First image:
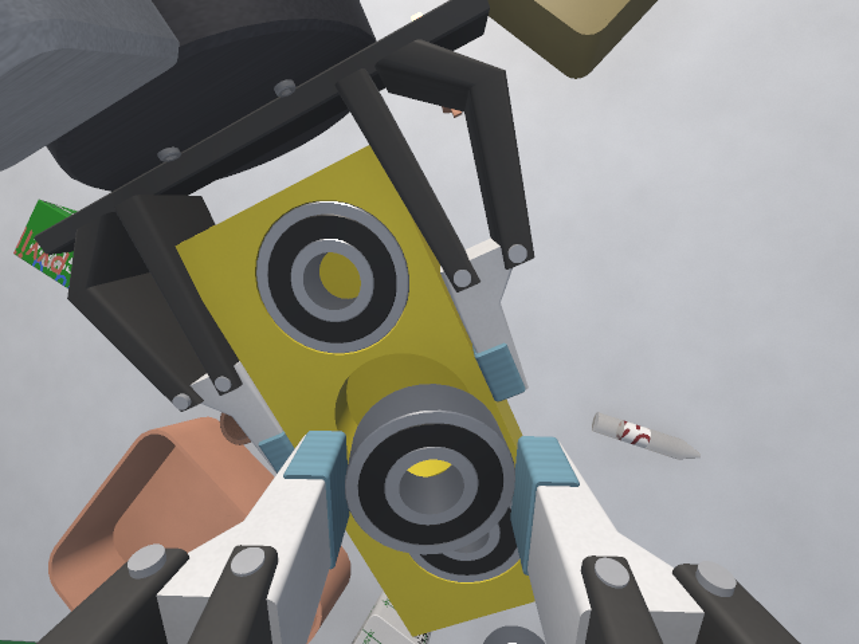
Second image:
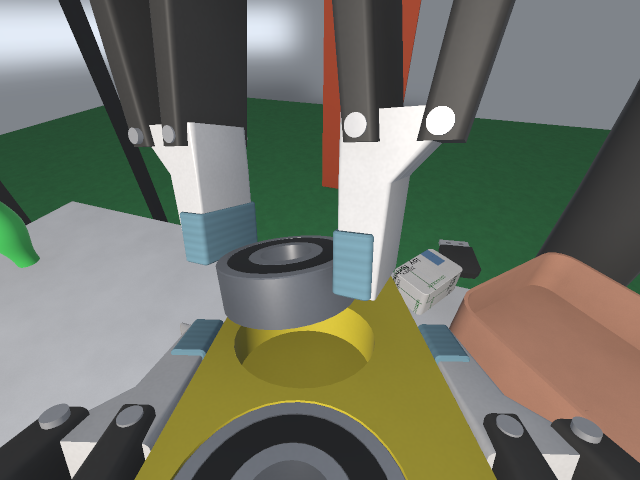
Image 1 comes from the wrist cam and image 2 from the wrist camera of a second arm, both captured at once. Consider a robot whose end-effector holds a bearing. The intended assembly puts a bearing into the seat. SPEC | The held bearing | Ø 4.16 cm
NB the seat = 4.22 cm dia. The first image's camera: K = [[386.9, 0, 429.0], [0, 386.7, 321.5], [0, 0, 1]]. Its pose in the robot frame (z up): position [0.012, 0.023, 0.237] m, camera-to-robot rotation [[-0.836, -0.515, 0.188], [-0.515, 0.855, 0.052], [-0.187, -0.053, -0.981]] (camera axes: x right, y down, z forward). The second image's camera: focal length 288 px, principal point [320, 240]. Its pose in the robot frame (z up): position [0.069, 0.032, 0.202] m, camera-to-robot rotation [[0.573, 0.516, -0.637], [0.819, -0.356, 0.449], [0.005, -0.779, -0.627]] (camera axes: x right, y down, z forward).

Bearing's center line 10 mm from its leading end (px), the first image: [430, 476]
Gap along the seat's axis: 9.9 mm
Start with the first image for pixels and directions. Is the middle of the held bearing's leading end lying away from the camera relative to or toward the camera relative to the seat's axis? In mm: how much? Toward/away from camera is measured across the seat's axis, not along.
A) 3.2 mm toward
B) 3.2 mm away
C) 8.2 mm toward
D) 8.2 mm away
B
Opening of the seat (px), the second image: [305, 333]
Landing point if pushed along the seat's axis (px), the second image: [291, 320]
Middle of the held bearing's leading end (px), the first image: [427, 452]
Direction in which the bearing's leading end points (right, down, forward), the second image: [0.09, 0.96, 0.25]
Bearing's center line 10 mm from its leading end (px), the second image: [287, 264]
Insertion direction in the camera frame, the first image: [0.05, -0.28, 0.96]
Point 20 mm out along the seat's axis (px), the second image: [305, 274]
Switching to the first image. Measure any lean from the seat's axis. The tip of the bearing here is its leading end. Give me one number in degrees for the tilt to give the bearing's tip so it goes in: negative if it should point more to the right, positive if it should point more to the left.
-7°
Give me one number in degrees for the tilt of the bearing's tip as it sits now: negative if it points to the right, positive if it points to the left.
+7°
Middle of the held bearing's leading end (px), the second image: [291, 293]
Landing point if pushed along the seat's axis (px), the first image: [429, 432]
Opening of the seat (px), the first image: [404, 419]
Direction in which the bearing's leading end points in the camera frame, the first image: [-0.07, -0.29, 0.96]
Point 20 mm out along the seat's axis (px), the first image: [395, 461]
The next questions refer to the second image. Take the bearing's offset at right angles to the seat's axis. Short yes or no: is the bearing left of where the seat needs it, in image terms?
Yes
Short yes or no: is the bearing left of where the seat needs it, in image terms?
Yes
